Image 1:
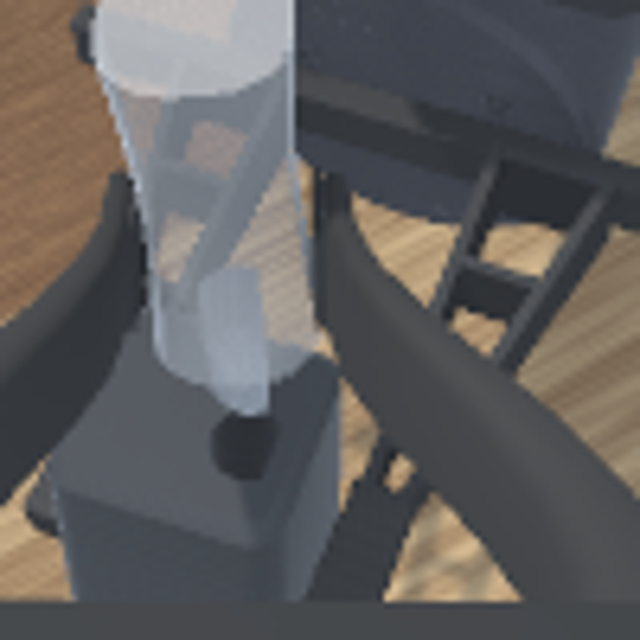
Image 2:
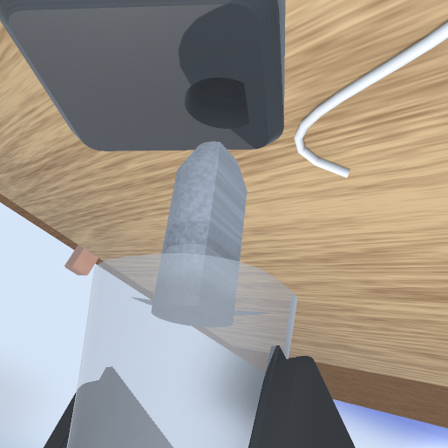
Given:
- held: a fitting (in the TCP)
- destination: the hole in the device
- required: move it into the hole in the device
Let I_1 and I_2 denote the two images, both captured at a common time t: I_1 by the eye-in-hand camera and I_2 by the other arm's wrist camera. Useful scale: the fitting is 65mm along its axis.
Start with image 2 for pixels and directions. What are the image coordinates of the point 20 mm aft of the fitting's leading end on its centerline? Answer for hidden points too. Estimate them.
(195, 310)
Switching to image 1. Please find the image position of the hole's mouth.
(248, 444)
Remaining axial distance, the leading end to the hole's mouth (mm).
9 mm
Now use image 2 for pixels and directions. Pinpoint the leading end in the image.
(218, 153)
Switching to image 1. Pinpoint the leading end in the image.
(251, 396)
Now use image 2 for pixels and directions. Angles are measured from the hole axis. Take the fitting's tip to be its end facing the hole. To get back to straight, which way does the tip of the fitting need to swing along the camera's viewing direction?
Away from the camera
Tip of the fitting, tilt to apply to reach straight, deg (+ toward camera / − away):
-3°
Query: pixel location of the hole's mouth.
(222, 104)
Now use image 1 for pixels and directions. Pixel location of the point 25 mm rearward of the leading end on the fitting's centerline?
(232, 272)
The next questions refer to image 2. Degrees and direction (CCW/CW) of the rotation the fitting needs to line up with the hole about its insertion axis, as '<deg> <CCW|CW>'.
21 CW
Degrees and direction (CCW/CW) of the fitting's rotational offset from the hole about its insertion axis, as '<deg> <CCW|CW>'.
21 CCW
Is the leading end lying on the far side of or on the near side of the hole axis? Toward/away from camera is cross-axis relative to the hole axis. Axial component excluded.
near side
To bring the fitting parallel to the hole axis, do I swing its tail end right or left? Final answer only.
right
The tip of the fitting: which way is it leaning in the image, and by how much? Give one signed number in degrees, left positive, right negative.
-3°
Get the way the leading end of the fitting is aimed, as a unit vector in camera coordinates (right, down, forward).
[0.08, -0.89, 0.44]
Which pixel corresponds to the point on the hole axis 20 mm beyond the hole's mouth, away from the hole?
(211, 237)
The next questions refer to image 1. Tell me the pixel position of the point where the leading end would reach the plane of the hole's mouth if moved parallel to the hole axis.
(253, 437)
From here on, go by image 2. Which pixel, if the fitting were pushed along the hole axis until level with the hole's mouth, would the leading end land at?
(222, 98)
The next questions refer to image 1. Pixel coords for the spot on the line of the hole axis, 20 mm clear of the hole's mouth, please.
(244, 350)
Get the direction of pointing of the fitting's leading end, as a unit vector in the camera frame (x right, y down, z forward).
[0.09, 0.74, 0.67]
